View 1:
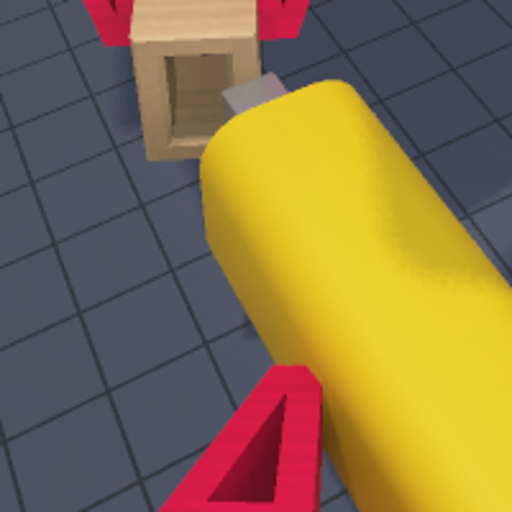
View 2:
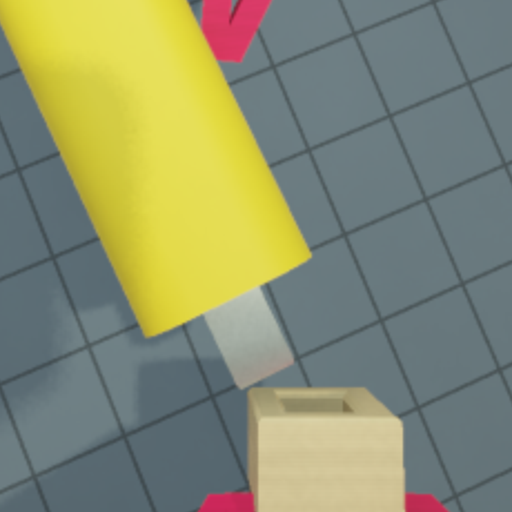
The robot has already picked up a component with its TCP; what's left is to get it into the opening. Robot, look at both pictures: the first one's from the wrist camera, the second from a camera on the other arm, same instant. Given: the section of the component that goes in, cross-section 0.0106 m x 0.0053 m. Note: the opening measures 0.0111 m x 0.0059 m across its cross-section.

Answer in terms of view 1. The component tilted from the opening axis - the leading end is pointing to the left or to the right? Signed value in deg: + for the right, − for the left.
-26
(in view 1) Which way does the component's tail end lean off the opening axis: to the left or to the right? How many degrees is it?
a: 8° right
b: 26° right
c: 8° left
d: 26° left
b
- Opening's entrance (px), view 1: [199, 101]
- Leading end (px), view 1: [248, 119]
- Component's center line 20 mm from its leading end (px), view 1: [351, 272]
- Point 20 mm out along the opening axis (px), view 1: [190, 273]
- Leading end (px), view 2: [263, 369]
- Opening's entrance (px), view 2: [317, 401]
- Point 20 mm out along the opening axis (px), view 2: [314, 177]
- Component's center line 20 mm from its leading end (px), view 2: [168, 168]
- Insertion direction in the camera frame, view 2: [0.00, 0.99, -0.14]
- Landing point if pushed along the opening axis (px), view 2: [264, 401]
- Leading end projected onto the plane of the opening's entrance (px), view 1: [248, 98]
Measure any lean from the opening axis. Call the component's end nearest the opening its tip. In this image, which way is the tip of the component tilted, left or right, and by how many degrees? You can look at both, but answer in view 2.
Right, 26 degrees
